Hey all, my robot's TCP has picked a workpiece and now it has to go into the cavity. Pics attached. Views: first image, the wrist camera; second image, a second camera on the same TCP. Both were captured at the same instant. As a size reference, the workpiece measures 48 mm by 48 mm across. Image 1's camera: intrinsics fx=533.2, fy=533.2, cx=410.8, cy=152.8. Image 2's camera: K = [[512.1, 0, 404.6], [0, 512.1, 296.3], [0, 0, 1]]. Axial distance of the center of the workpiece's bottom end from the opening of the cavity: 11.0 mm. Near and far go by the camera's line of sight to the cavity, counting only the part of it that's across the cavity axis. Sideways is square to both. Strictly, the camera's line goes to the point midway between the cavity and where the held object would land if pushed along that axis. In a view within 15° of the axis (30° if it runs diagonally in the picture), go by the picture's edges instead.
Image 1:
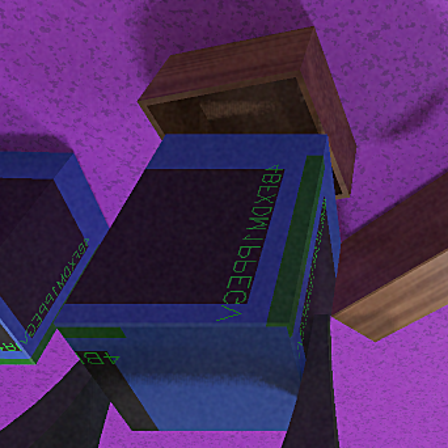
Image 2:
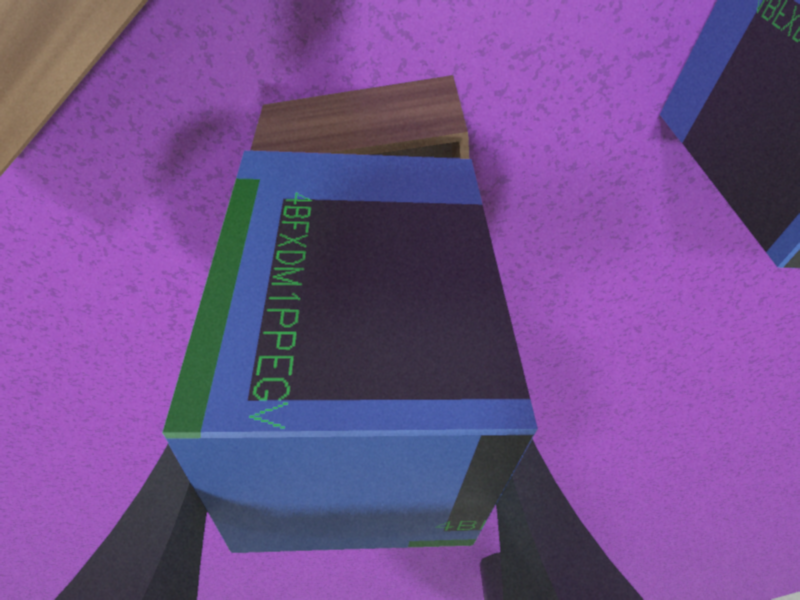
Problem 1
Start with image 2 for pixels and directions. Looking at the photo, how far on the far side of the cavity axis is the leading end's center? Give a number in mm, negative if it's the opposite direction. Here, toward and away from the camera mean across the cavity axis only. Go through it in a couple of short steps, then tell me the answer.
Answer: Image 2: leading end at (358, 238), cavity at (375, 233)
Image 1: leading end at (261, 192), cavity at (251, 152)
Let g be the gap along the axis, d the offset away from image 2's camera, and s the offset to the right in image 2
s ≈ -4.3 mm
In image 2 it looks 1.2 mm out along the axis: 0.65 g + 0.76 d + 0.02 s = 1.2
In image 1 it looks 11.0 mm out along the axis: 0.67 g - 0.66 d + 0.34 s = 11.0
Solving: g = 11.0 mm, d = -7.7 mm
=> -7.7
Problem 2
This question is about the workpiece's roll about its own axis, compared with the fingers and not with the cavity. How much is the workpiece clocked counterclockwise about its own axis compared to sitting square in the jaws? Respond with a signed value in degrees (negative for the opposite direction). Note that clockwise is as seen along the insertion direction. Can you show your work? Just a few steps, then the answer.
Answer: Across its leading end, its midline runs from (261, 236) to (452, 241)
Square in the fingers, that would run from (261, 236) to (452, 241)
So it's rolled about 0°
=> 0
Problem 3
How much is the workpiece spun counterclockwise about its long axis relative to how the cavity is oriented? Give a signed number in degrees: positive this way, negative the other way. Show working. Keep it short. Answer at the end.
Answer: Across its leading end, its midline runs from (261, 236) to (452, 241)
Matched to the cavity, that would run from (266, 251) to (453, 225)
So it's rolled about 12° clockwise
=> -12
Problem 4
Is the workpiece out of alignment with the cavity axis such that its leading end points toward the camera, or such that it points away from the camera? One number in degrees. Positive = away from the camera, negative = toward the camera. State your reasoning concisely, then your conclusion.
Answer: Leading end at (358, 238)
50 mm back along its center line: (356, 421)
If it were straight, that would be at (356, 421)
The difference has a component of 0.0 px toward the camera
At about 2.71 px/mm, that's 0.0 / 2.71 = 0.0 mm
Its back end leans asin(0.0 / 50) = 0° that way
=> 0
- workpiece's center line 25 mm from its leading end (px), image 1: (242, 251)
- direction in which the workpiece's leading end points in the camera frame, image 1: [0.00, -0.63, 0.78]
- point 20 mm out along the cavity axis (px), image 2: (376, 286)
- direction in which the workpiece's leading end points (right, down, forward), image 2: [-0.05, -0.74, 0.67]
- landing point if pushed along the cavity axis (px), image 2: (359, 210)
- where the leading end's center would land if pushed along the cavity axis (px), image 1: (268, 170)
